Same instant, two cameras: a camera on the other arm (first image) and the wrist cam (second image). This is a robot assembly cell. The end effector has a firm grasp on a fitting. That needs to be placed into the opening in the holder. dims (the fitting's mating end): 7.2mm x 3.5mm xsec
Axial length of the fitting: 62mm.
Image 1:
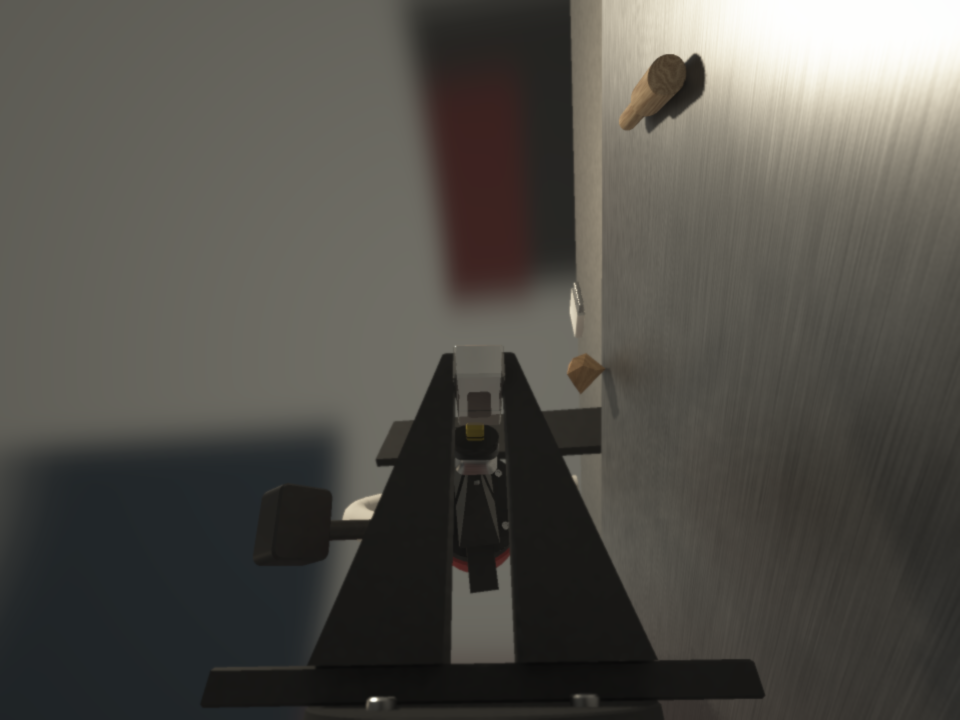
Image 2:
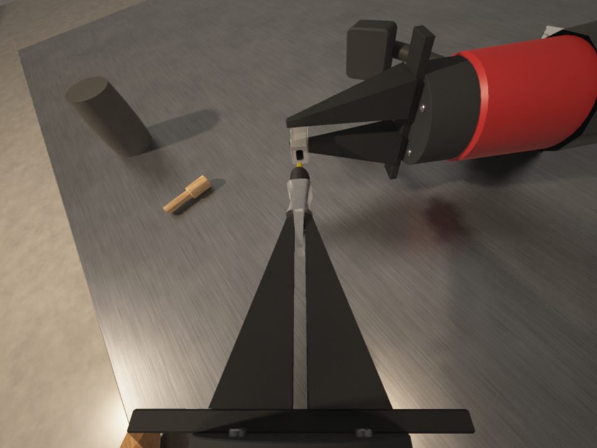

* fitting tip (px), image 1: (474,425)
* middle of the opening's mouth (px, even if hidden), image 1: (479,411)
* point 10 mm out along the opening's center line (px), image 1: (479,422)
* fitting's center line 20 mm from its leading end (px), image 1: (475,443)
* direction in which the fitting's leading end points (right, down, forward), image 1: [0.00, -0.52, -0.85]
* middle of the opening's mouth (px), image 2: (299,155)
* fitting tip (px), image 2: (300,166)
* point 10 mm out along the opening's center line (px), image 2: (299,165)
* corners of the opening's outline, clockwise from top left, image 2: (295,150), (302,150), (303,159), (297,160)
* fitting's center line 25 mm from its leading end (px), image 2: (300,195)
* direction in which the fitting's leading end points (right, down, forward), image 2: [0.00, -0.81, 0.59]
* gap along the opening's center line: 13.2 mm
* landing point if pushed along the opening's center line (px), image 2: (299,153)
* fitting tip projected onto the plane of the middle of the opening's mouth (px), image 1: (474,412)
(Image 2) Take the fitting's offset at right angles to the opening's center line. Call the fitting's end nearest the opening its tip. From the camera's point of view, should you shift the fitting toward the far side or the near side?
The far side
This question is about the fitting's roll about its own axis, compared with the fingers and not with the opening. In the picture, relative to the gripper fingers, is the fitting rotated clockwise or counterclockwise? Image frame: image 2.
It's rotated counterclockwise.
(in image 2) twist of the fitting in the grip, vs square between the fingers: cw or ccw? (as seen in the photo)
ccw
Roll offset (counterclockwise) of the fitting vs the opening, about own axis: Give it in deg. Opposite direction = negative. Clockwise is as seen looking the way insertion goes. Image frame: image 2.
0
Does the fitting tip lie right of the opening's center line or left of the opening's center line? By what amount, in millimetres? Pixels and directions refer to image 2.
0.1 mm right
